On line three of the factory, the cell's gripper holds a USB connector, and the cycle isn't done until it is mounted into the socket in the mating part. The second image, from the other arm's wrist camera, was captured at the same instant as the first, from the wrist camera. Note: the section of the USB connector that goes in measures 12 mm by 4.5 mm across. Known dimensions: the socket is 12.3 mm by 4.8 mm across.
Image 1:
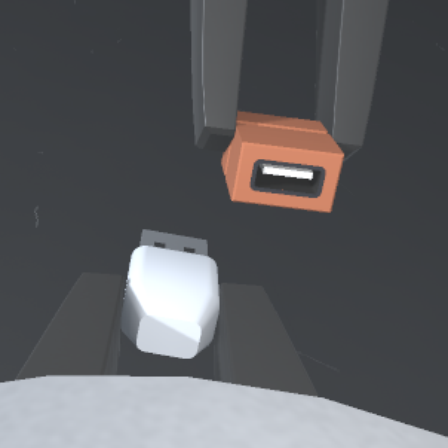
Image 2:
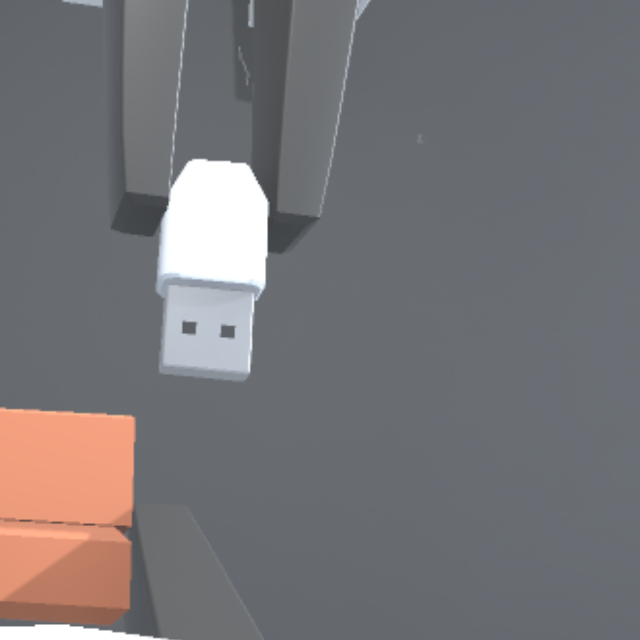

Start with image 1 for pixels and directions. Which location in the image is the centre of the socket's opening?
(287, 178)
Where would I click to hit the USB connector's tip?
(172, 245)
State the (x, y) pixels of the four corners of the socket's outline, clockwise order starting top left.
(258, 163), (321, 170), (316, 194), (253, 186)
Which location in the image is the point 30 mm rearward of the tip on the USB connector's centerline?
(168, 333)
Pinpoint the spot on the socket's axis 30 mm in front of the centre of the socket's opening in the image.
(320, 248)
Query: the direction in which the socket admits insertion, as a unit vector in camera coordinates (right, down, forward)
[0.00, -0.37, 0.93]
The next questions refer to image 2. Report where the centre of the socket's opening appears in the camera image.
(50, 421)
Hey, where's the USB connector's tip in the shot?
(203, 373)
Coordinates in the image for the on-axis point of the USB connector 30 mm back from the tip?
(216, 176)
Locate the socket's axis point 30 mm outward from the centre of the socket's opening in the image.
(62, 199)
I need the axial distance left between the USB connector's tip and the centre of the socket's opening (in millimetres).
10.4 mm
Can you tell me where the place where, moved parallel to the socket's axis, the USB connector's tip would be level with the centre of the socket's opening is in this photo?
(203, 448)
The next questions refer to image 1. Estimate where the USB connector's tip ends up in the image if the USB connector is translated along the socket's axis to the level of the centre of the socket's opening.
(171, 221)
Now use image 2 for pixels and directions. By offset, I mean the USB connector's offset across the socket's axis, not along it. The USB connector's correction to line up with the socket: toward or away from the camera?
Toward
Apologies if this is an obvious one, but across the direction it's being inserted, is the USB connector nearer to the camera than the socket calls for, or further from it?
further
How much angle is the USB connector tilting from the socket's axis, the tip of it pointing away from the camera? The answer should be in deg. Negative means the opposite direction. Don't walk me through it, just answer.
0
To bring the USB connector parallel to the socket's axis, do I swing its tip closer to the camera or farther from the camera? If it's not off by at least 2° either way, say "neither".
neither
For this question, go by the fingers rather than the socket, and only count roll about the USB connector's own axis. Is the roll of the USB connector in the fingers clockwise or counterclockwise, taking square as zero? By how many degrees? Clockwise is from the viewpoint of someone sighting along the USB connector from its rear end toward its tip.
clockwise, 6°
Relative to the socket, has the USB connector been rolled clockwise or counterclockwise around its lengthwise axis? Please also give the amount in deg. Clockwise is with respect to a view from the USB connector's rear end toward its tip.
clockwise, 2°
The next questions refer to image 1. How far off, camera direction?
2.7 mm too far from the camera.
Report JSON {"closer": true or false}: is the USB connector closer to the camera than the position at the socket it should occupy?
{"closer": false}
